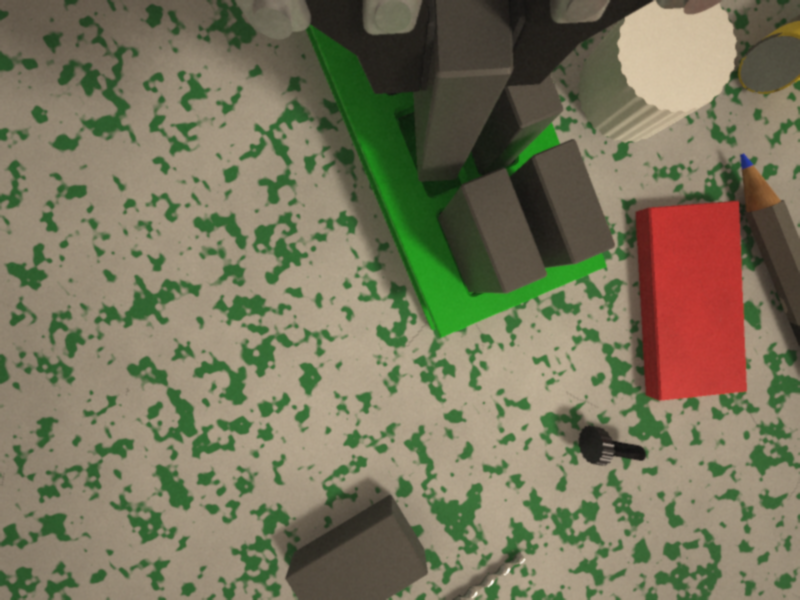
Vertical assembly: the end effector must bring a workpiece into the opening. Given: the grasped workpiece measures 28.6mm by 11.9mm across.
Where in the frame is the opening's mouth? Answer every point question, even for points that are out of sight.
[431, 147]
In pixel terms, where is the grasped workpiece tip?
[435, 133]
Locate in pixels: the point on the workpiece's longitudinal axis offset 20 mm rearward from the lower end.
[444, 90]
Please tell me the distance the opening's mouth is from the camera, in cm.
11.1 cm
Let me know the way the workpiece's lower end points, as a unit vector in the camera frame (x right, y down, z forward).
[0.00, -0.05, 1.00]
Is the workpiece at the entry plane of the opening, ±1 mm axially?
No
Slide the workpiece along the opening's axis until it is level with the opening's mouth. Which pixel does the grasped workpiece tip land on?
[431, 145]
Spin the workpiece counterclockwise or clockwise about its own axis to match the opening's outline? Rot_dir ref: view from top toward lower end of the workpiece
Counterclockwise
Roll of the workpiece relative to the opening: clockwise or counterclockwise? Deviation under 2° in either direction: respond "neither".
Clockwise
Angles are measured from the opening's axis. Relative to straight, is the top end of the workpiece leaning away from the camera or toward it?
It leans 1.7 degrees toward the camera.
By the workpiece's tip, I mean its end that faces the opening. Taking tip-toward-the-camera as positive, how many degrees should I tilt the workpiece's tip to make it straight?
1.7 degrees
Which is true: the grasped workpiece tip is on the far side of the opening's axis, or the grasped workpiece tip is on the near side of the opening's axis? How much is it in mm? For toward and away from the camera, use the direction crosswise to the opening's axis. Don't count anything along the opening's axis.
1 mm to the far side
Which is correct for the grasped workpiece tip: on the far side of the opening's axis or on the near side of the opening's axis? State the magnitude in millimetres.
1 mm to the far side
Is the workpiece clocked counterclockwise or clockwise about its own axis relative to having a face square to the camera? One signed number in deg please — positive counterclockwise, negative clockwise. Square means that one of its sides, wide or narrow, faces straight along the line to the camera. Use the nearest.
16.0
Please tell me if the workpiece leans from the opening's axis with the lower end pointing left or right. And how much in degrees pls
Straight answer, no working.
2.5° right
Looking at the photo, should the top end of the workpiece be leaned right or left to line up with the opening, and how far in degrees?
Right, 2.5°
